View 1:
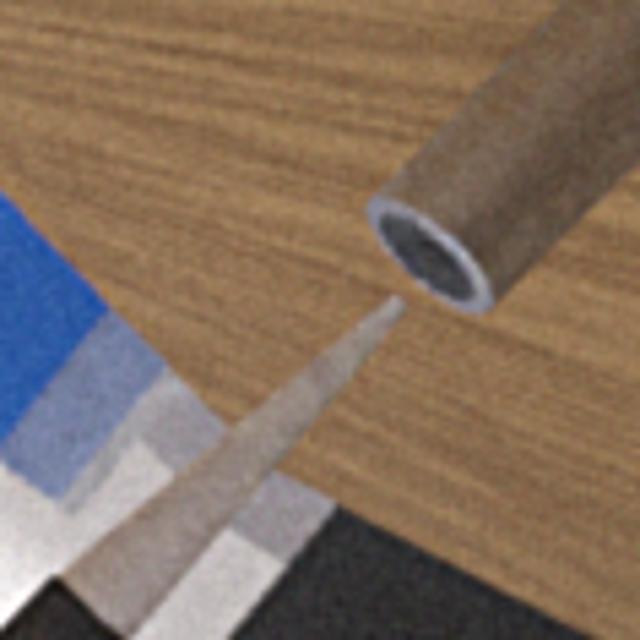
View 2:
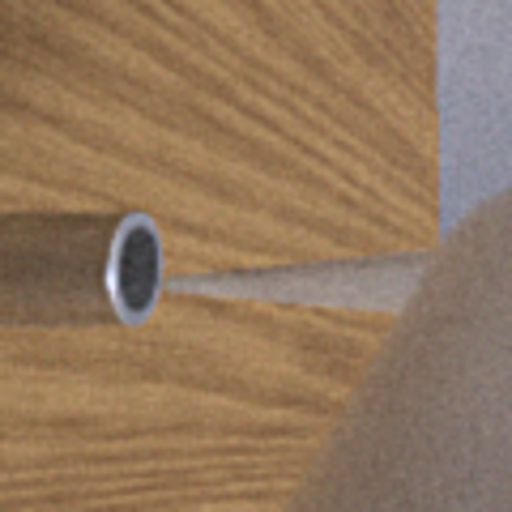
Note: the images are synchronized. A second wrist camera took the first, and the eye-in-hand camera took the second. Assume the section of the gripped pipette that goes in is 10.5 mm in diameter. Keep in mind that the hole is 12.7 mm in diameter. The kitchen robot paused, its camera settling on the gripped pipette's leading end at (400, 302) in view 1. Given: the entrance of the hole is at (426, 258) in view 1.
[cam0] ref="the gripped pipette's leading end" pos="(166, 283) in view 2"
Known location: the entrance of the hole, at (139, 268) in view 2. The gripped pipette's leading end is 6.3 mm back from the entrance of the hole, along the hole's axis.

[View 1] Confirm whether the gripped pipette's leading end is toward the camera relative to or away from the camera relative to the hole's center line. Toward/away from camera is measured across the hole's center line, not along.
Toward
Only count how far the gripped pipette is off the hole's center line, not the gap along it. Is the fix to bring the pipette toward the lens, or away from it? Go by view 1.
Away from the lens, 6 mm.
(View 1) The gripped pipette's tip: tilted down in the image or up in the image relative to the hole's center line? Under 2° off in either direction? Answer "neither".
neither
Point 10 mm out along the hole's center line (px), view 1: (353, 331)
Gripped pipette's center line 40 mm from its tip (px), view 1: (112, 588)
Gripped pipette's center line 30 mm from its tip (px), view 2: (382, 282)
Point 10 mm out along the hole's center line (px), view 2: (208, 268)
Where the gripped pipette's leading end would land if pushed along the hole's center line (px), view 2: (121, 283)
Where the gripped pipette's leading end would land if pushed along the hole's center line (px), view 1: (447, 254)
